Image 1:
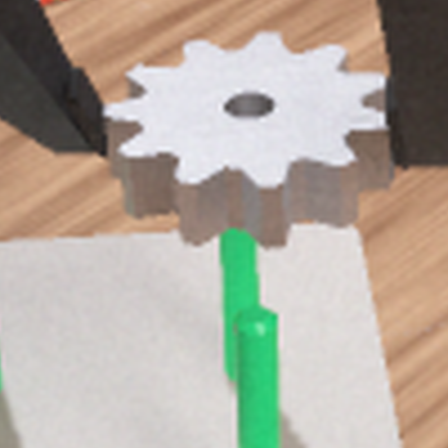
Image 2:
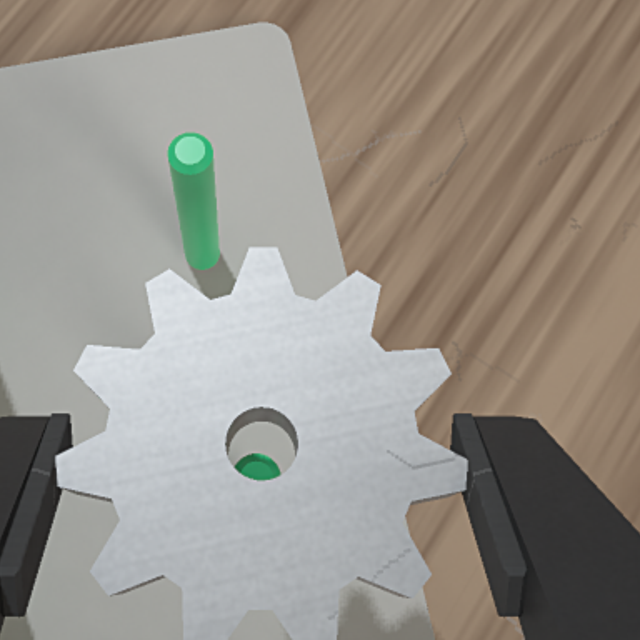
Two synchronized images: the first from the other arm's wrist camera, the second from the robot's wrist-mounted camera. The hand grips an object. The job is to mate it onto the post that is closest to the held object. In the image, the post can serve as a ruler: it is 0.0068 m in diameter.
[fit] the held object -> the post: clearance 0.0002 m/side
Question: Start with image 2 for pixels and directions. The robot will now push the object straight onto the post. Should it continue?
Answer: Yes. It's lined up and straight, so slide it straight on.
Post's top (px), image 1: [255, 313]
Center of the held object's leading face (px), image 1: [252, 166]
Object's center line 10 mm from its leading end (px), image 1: [249, 108]
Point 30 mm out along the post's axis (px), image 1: [250, 149]
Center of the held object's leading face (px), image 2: [261, 454]
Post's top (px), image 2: [256, 478]
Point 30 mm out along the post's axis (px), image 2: [260, 452]
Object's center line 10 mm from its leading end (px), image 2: [261, 443]
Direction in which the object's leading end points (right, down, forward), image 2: [0.00, 0.31, 0.95]
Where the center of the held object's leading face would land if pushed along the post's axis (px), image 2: [257, 477]
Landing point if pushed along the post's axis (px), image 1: [257, 313]
